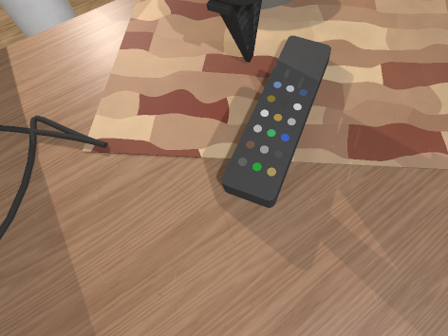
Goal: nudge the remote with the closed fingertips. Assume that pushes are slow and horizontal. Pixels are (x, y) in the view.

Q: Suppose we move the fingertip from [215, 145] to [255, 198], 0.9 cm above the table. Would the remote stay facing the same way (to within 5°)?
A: No
